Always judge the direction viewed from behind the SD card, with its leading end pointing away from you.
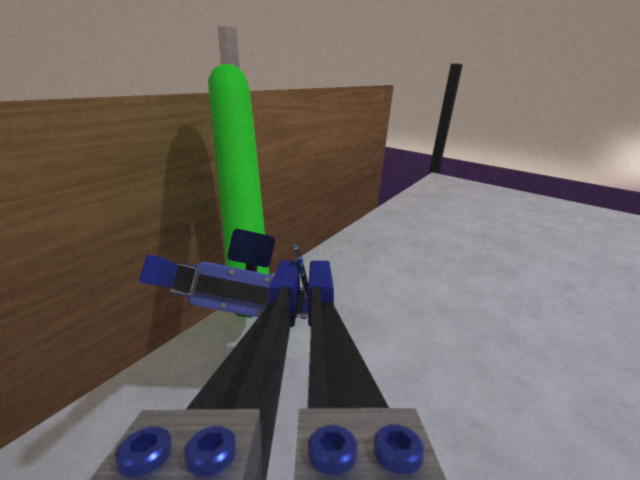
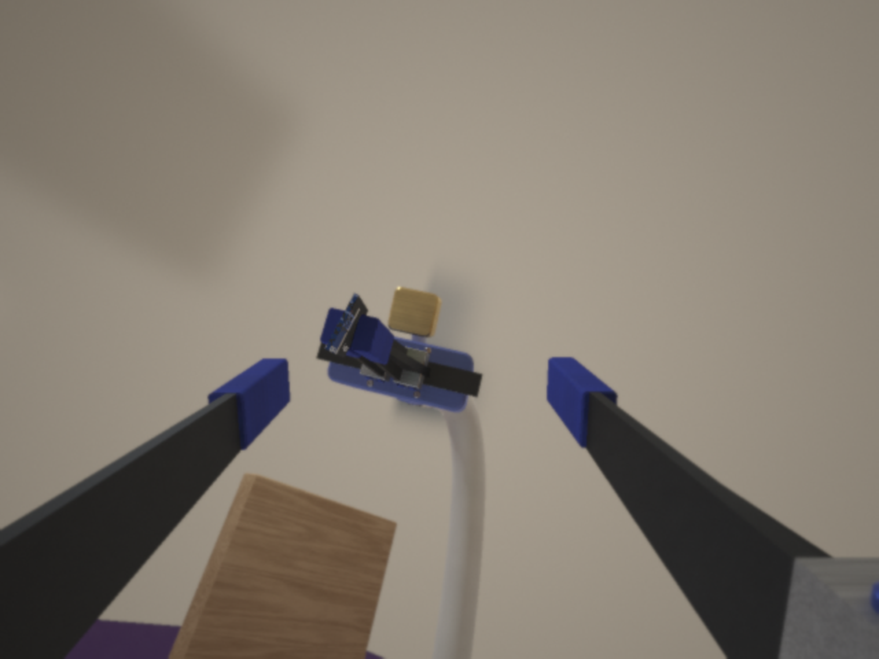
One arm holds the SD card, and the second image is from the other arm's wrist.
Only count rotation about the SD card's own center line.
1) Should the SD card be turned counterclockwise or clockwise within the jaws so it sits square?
Clockwise
